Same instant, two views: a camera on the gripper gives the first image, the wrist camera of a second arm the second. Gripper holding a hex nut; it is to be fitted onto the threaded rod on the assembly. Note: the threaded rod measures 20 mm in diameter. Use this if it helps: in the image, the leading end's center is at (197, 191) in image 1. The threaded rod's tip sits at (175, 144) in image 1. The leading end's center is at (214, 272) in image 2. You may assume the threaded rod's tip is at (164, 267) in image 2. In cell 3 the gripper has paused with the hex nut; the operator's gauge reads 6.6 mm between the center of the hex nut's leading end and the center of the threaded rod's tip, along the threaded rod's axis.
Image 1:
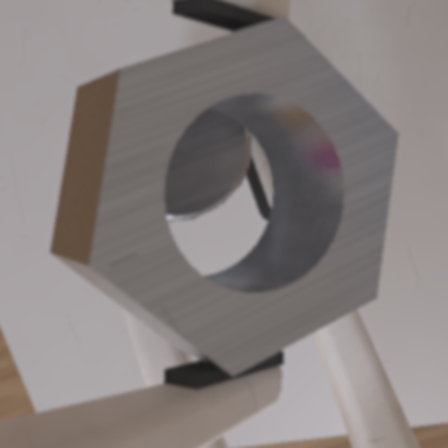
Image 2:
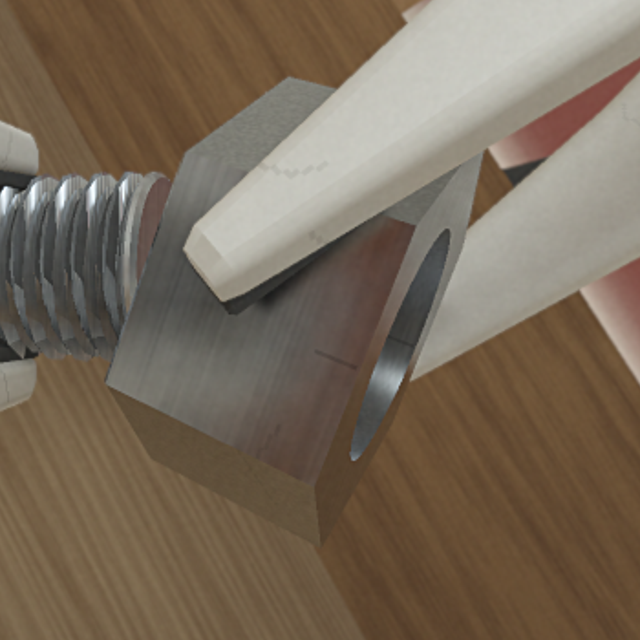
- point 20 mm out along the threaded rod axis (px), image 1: (172, 138)
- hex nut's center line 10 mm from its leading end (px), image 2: (319, 313)
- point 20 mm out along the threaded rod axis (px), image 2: (376, 269)
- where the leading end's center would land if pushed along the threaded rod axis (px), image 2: (145, 272)
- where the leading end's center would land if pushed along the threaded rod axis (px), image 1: (196, 190)
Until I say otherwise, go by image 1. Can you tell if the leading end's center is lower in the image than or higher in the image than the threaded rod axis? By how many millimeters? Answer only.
5.8 mm lower
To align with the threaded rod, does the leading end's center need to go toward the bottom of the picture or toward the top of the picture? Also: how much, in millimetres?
5.8 mm up
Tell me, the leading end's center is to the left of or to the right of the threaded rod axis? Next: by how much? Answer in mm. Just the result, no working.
2.7 mm right
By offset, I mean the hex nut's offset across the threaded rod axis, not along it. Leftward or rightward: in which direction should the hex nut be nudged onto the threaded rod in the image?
Leftward
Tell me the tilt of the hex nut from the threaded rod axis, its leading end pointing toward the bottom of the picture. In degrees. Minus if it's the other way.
1
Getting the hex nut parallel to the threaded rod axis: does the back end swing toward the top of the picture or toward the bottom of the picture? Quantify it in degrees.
1 degree down
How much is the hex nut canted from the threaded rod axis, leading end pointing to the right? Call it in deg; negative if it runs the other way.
-21
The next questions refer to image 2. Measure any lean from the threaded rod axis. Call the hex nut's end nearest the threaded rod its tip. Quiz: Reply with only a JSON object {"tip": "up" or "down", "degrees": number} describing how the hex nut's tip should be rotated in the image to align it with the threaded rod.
{"tip": "down", "degrees": 20}
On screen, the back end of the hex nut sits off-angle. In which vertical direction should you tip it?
Up
